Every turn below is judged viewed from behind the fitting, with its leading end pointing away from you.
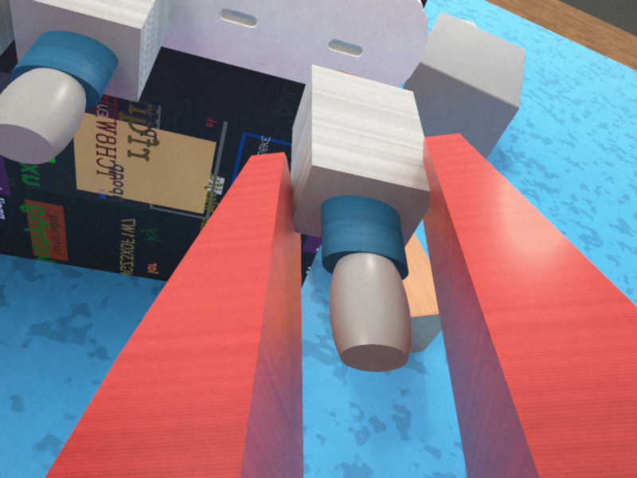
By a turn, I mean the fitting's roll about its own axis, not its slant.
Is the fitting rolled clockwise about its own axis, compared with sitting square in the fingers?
Yes
